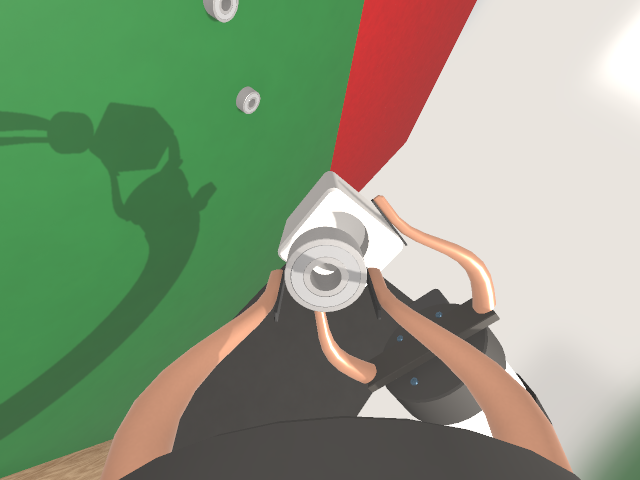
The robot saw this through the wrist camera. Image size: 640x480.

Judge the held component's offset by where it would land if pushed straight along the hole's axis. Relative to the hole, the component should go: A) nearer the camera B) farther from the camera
B

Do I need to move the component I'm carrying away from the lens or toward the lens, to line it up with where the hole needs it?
I need to move it away from the lens.

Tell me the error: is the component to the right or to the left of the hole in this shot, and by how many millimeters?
To the left, 7 millimeters

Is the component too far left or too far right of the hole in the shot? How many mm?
Left, 7 mm
